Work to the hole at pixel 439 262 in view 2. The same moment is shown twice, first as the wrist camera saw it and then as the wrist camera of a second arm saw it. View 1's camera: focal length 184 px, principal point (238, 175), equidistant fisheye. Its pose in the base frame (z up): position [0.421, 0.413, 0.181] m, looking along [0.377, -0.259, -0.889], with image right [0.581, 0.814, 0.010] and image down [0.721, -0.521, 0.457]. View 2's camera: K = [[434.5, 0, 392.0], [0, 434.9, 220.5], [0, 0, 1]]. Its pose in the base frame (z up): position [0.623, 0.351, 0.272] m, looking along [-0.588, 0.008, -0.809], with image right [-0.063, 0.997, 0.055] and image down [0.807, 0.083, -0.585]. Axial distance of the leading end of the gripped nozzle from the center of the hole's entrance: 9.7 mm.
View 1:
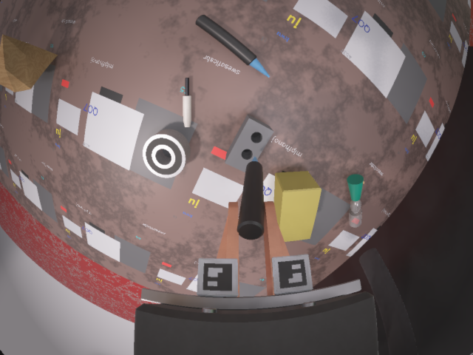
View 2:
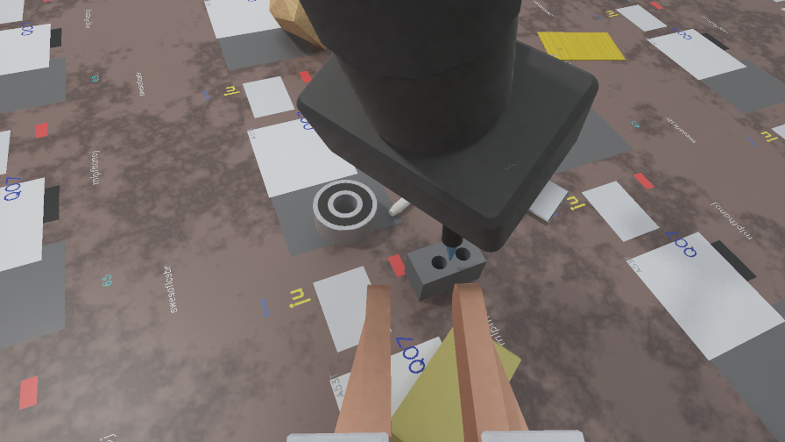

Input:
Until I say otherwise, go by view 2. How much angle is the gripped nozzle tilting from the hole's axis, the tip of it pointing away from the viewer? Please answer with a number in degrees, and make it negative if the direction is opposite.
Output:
-1.1
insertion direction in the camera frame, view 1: [-0.01, -0.46, 0.89]
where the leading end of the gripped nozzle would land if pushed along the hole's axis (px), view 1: (253, 153)
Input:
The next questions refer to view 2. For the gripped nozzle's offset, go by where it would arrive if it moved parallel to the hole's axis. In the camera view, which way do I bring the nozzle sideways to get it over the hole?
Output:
To the left
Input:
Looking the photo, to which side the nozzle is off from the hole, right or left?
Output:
Right
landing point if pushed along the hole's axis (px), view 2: (447, 267)
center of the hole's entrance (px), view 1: (247, 154)
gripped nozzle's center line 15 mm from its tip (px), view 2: (451, 245)
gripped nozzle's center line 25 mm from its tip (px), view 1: (254, 170)
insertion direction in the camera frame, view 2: [-0.05, 0.59, 0.81]
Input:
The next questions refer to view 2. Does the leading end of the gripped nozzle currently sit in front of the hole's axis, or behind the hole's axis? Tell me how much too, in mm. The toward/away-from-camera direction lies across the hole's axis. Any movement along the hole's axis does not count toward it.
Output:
1.5 mm in front
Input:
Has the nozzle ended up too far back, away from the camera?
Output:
No
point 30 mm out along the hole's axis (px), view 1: (249, 168)
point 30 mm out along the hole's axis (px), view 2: (446, 237)
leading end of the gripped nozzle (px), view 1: (254, 157)
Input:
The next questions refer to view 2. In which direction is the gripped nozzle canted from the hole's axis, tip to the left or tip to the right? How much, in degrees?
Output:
6.4° right
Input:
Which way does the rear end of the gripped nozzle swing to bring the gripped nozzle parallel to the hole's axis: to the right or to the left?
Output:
right
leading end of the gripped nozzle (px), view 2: (450, 259)
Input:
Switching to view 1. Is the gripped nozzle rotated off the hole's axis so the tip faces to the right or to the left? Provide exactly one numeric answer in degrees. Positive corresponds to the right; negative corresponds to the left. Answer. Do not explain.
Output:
6.5
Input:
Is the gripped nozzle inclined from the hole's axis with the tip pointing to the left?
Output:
no
